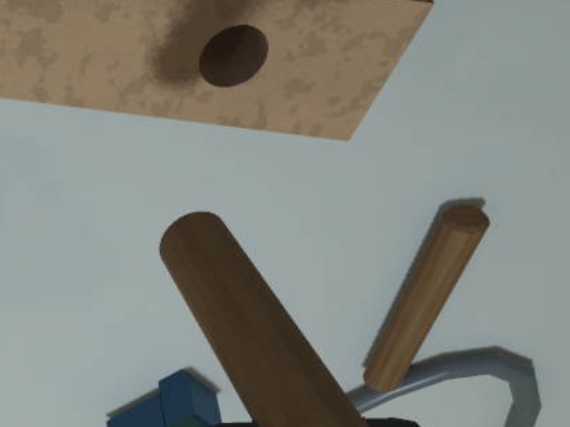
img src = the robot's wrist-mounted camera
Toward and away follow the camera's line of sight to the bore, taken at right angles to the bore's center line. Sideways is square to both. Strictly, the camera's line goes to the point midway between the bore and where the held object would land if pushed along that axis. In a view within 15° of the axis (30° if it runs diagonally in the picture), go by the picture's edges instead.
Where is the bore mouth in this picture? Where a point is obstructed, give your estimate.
(233,57)

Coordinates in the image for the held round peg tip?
(190,238)

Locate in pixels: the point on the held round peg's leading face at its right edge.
(215,226)

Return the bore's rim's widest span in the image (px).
75 px

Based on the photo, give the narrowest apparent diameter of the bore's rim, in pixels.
55 px

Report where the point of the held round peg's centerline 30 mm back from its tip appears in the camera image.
(278,378)

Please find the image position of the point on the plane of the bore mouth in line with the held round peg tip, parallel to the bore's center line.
(161,101)

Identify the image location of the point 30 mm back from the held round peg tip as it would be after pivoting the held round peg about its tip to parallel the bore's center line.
(227,416)

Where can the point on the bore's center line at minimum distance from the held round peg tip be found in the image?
(275,194)

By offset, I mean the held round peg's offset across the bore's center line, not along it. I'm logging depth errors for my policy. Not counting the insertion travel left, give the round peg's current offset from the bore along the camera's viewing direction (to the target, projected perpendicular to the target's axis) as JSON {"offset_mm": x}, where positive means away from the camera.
{"offset_mm": 2.7}

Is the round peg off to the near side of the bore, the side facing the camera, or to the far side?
far

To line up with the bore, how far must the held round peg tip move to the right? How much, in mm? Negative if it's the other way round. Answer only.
11.4

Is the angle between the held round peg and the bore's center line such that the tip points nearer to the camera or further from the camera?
further

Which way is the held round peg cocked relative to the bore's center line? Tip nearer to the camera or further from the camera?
further

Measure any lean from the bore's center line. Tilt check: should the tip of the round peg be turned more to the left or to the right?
right

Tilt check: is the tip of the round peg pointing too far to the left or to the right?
left
